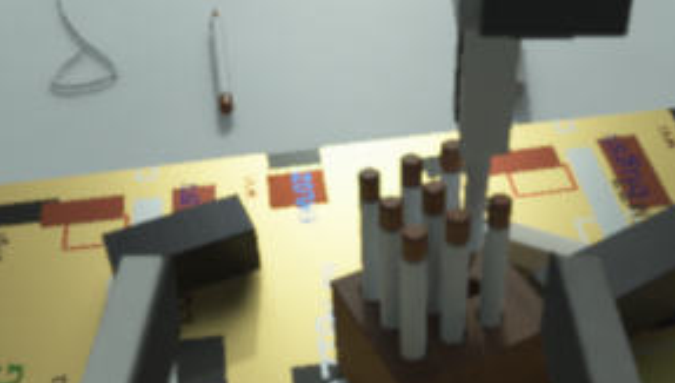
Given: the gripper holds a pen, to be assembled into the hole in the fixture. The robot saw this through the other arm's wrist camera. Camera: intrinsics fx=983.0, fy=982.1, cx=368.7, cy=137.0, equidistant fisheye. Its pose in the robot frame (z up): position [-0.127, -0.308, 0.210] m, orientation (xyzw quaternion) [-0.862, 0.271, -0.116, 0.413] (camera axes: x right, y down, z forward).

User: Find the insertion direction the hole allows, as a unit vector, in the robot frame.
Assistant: [0.00, 0.00, -1.00]
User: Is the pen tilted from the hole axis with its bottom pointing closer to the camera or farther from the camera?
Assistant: Farther
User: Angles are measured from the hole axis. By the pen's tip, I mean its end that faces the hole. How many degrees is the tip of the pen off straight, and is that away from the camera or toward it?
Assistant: 5°, away from the camera
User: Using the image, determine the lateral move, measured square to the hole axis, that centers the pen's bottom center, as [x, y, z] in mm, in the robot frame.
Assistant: [0.0, -0.3, 0.0]
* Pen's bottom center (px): (468, 271)
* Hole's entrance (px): (467, 287)
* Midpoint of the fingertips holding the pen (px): (480, 133)
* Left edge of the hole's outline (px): (454, 286)
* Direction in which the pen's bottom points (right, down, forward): [0.02, 0.71, 0.70]
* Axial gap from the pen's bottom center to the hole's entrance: 6.8 mm
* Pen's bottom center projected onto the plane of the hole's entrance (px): (467, 286)
